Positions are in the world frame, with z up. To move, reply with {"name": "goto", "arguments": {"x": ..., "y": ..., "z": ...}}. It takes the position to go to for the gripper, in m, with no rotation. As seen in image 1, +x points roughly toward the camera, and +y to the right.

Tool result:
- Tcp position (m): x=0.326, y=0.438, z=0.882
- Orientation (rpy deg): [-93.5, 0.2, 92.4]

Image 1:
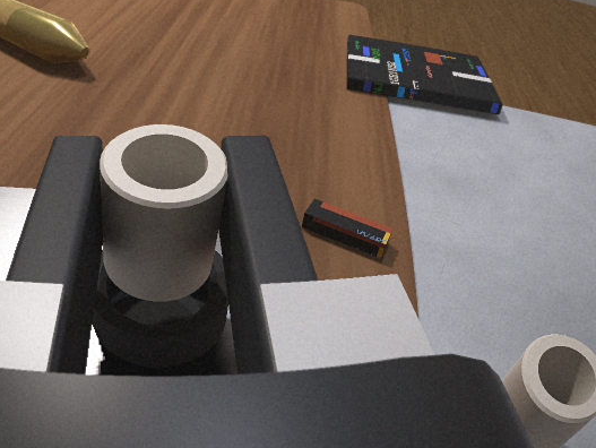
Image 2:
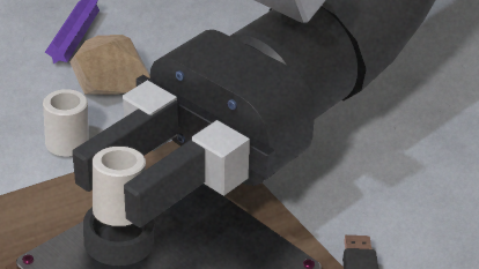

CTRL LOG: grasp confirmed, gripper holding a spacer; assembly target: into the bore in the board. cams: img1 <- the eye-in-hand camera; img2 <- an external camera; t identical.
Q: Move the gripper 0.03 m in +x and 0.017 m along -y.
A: {"name": "goto", "arguments": {"x": 0.356, "y": 0.421, "z": 0.882}}
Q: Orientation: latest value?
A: [-93.5, 0.2, 92.4]
